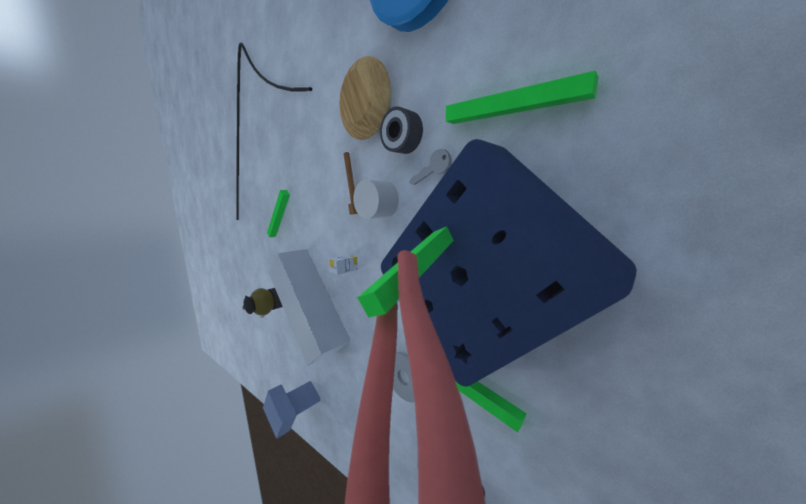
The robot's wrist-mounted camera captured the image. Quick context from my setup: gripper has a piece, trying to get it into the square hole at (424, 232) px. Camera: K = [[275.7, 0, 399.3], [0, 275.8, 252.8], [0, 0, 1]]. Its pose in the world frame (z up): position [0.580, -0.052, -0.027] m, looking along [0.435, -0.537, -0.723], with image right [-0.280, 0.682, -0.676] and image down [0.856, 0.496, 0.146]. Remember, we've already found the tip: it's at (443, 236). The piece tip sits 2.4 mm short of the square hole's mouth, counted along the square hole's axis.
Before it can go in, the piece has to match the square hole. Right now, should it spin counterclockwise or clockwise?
counterclockwise

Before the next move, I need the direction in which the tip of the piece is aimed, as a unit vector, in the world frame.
[-0.11, -0.29, -0.95]

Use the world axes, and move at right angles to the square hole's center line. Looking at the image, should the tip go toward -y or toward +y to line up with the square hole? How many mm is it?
-y, 17.6 mm

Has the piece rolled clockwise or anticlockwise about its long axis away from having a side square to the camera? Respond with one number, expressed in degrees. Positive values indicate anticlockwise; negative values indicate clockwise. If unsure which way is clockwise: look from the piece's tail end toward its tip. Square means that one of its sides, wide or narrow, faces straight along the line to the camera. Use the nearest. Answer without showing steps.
-20.1

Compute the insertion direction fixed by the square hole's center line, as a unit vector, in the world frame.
[0.00, 0.00, -1.00]

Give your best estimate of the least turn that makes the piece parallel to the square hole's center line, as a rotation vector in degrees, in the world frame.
[17, -6, 0]

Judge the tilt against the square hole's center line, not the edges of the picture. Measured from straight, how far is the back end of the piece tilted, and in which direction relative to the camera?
10.6°, toward the camera

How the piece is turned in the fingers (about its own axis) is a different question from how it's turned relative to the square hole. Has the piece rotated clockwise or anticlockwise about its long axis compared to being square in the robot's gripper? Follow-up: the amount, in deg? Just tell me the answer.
Clockwise, 25.2°

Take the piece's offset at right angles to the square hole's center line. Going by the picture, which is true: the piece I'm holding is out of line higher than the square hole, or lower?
lower

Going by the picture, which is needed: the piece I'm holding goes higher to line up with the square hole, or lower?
higher

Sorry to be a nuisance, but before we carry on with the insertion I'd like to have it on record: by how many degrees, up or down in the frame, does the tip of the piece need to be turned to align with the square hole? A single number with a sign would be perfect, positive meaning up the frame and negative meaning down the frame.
-15.0°

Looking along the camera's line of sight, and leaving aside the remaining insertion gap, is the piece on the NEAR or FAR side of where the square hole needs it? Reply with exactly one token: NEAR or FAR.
NEAR

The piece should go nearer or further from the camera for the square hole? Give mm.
Further, 18.1 mm.

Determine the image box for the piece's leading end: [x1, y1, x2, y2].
[433, 226, 453, 245]

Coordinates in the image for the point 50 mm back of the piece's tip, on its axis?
(411, 266)

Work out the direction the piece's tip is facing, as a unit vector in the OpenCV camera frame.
[0.47, -0.38, 0.80]

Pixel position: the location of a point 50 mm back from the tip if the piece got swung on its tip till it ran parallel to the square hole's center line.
(393, 245)

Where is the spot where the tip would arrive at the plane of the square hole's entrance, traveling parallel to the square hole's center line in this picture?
(445, 235)
